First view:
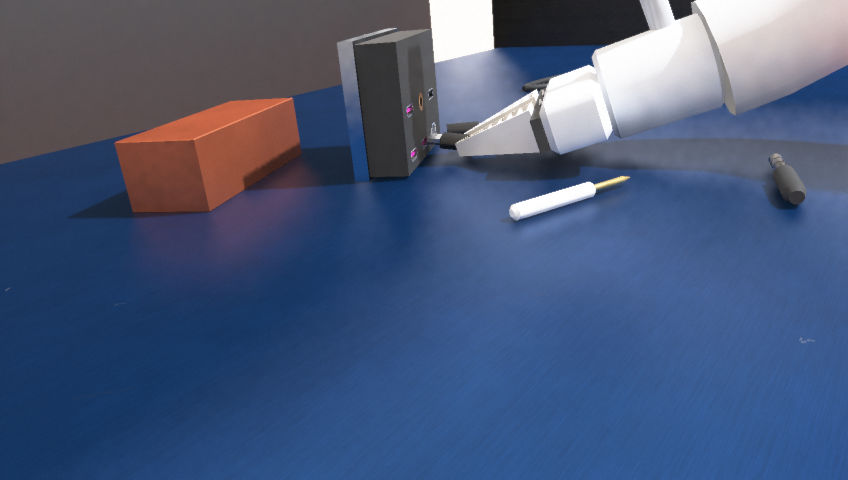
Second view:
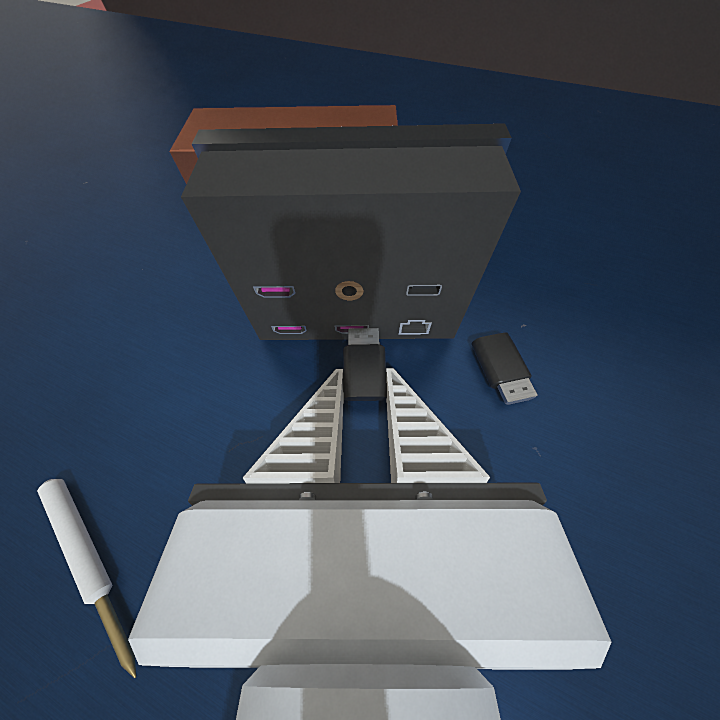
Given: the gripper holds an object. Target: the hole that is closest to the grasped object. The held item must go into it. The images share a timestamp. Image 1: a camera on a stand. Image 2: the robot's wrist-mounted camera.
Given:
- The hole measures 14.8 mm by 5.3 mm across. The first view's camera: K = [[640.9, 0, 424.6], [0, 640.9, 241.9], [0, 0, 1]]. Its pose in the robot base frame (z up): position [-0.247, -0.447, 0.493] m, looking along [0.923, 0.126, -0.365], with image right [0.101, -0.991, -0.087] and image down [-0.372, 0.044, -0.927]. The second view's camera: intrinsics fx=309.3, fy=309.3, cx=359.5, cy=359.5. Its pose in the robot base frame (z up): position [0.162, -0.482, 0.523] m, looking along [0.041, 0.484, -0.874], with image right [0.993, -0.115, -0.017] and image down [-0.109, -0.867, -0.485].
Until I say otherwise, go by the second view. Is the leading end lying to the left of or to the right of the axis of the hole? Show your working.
Leading end at [363, 330], hole at [351, 329]
Gap along the axis ≈ 1.6 mm
Pushed straight in, it lands at [363, 327]
Its miss has a component of 11.6 px to the right
Scale that way ≈ 2.09 px/mm
Offset = 11.6 / 2.09 = 5.6 mm
So: right
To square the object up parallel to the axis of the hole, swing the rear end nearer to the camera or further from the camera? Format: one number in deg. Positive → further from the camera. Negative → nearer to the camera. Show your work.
If it were straight, the object would be seen about 55° from end-on
It's seen about 63° from end-on
Its rear end leans 63 - 55 = 8° further from the camera, so its leading end points nearer to the camera
So: -8
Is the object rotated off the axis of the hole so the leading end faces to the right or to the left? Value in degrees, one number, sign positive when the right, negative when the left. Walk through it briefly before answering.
Leading end at [363, 330]
30 mm back along its center line: [365, 391]
If it were straight, that would be at [364, 388]
The difference has a component of 1.2 px to the right
At about 2.31 px/mm, that's 1.2 / 2.31 = 0.5 mm
Its rear end leans asin(0.5 / 30) = 1° that way, so its leading end points to the left
So: -1
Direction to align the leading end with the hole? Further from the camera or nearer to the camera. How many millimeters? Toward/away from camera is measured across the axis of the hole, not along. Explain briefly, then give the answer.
The second view: leading end at [363, 330], hole at [351, 329]
The first view: leading end at [428, 138], hole at [424, 142]
Let g be the gap along the axis, d the offset away from the second view's camera, and s the offset to the right in the second view
s ≈ 5.6 mm
In the second view it looks 0.3 mm out along the axis: 0.82 g + 0.57 d - 0.01 s = 0.3
In the first view it looks -2.6 mm across the axis (down is positive): 0.98 d - 0.2 s = -2.6
Solving: g = 1.5 mm, d = -1.5 mm
So: further, 1.5 mm
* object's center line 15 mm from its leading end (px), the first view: [450, 141]
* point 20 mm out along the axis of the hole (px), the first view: [454, 141]
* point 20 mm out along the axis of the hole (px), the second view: [351, 366]
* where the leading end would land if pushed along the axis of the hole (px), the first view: [426, 138]
